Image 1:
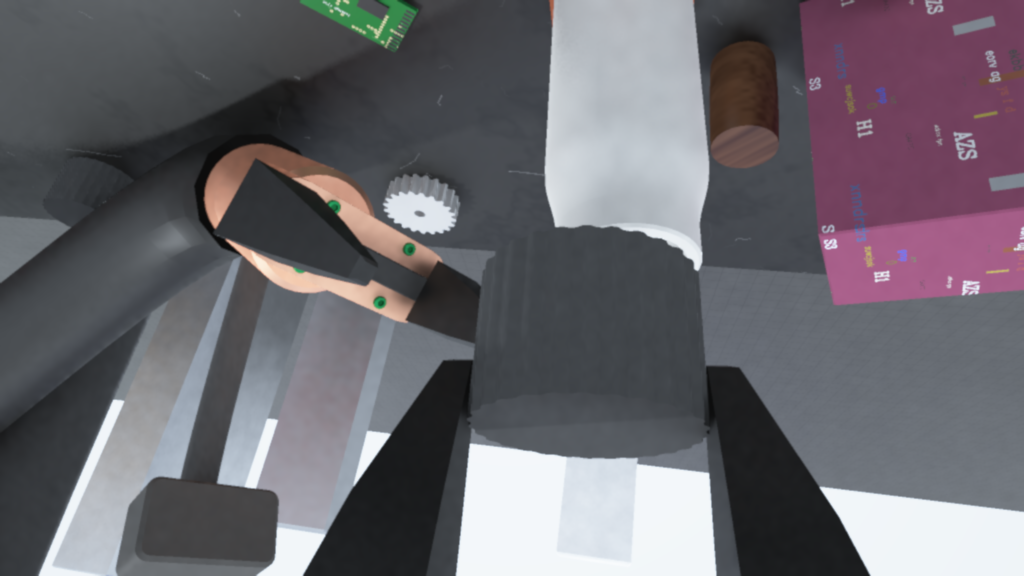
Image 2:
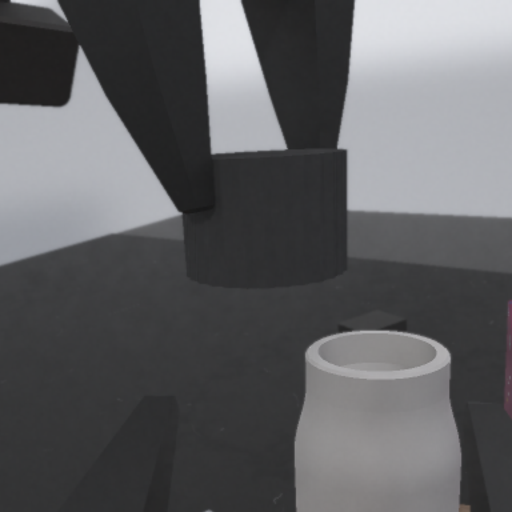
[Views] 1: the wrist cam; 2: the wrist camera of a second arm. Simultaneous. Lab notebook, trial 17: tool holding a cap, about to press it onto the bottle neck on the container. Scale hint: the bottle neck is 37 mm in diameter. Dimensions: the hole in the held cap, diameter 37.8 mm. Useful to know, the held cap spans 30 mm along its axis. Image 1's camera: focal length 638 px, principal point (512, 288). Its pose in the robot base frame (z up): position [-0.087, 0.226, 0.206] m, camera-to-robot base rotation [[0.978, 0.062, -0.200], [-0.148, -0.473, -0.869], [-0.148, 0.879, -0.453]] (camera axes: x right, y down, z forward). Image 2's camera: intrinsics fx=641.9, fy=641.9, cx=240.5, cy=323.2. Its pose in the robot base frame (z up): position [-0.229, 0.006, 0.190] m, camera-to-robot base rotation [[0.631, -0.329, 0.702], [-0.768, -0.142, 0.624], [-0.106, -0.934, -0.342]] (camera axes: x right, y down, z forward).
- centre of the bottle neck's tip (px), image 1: (627, 266)
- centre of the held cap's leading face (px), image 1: (588, 283)
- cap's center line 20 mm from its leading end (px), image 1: (586, 376)
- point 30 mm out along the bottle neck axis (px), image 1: (629, 377)
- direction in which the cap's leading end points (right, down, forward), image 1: [0.07, -0.88, 0.46]
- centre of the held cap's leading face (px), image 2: (266, 269)
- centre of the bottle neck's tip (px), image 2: (376, 350)
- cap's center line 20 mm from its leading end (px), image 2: (263, 194)
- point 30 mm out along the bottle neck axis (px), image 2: (377, 236)
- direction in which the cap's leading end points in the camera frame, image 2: [0.05, 0.96, 0.29]
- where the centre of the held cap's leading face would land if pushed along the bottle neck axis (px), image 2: (269, 341)
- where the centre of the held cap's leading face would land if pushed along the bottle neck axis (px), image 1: (589, 200)
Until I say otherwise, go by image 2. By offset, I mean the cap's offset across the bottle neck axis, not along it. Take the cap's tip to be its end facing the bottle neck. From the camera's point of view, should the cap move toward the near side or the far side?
Toward the near side.
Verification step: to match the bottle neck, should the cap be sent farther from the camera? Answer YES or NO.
NO
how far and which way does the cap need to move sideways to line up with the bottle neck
28.5 mm right
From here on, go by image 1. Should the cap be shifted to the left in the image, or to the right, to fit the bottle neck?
It should be shifted to the right.
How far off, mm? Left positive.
8.6 mm
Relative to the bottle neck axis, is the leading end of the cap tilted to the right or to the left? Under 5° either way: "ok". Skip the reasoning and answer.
ok
